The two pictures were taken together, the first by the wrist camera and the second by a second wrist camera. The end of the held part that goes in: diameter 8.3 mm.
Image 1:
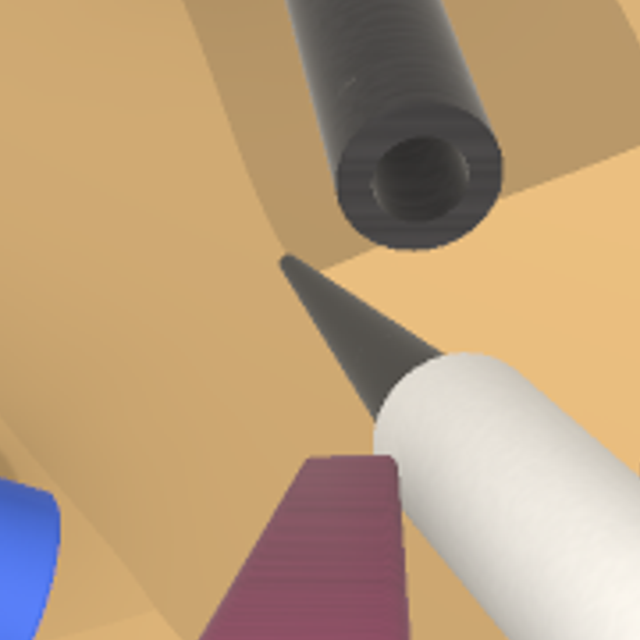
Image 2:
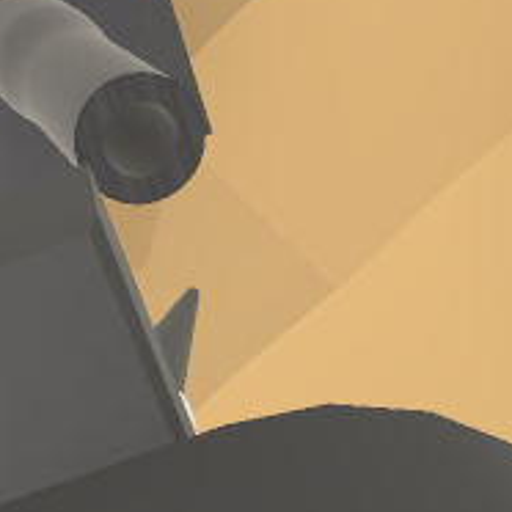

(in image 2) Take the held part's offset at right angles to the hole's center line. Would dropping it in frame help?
No
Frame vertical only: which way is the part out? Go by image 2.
Toward the bottom
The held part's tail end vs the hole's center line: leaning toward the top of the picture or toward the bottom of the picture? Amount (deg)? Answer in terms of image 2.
0°
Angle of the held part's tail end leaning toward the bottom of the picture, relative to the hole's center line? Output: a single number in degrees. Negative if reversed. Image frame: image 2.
0
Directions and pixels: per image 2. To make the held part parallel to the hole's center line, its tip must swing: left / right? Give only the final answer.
left
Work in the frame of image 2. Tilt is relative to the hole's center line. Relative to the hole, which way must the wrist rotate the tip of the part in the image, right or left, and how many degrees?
Left, 18 degrees
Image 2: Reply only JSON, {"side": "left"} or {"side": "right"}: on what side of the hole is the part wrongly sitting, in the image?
{"side": "right"}
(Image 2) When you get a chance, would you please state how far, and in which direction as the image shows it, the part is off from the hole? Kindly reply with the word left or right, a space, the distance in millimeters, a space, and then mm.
right 2.7 mm
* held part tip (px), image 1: (288, 263)
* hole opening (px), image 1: (420, 180)
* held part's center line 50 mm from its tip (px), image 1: (454, 434)
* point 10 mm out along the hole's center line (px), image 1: (438, 232)
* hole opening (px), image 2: (140, 139)
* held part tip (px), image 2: (192, 294)
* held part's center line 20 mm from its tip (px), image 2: (171, 339)
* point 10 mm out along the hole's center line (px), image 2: (156, 152)
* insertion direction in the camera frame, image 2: [-0.12, -0.26, 0.96]
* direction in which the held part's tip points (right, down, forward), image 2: [0.20, -0.25, 0.95]
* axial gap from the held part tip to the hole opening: 18.9 mm
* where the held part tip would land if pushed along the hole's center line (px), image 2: (160, 258)
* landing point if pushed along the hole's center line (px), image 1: (265, 159)
